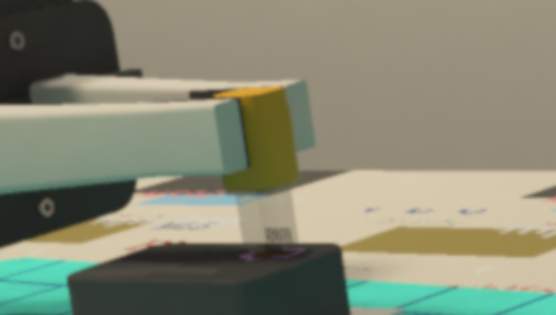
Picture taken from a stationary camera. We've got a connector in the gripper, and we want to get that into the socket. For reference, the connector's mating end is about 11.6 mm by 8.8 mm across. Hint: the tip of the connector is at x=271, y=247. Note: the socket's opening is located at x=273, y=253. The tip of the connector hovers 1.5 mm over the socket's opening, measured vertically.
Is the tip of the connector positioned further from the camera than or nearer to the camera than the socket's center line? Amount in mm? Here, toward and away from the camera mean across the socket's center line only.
Can't tell exactly from this view: somewhere between 4.0 mm nearer and 6.0 mm further. A closer look or another angle would help.
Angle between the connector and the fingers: 91°
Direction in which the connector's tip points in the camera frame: [0.11, 0.97, 0.24]
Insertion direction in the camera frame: [0.12, 0.97, 0.23]
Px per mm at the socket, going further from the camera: 0.8
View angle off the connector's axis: 80°
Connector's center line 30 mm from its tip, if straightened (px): x=252, y=122
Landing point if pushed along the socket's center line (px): x=272, y=253
